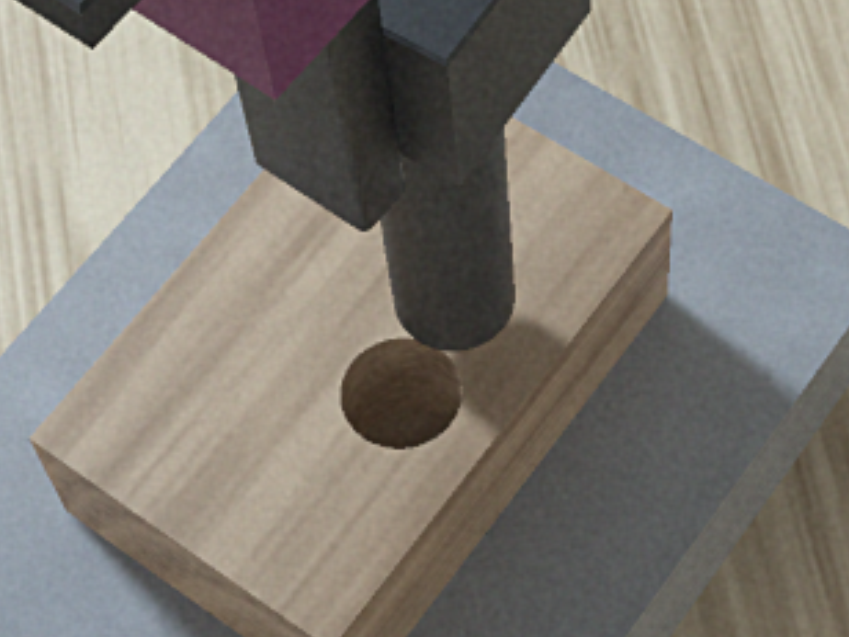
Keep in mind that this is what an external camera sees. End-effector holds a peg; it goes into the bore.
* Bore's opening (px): (401, 392)
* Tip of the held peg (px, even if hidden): (455, 302)
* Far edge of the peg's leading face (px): (448, 261)
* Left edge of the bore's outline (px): (340, 401)
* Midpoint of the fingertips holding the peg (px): (428, 68)
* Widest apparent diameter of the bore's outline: 123 px
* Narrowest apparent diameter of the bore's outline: 110 px
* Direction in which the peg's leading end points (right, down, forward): [0.07, 0.50, 0.87]
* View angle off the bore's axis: 26 degrees
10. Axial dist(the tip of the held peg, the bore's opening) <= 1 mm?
No
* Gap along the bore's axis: 6.8 mm
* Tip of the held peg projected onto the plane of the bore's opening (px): (457, 325)
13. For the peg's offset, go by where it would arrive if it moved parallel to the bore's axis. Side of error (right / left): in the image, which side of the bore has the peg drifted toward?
Right
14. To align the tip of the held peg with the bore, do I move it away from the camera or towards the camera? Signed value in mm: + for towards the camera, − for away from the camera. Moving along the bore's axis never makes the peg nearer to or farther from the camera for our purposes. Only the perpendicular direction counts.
9.5
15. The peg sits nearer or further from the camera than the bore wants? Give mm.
Further, 9.5 mm.
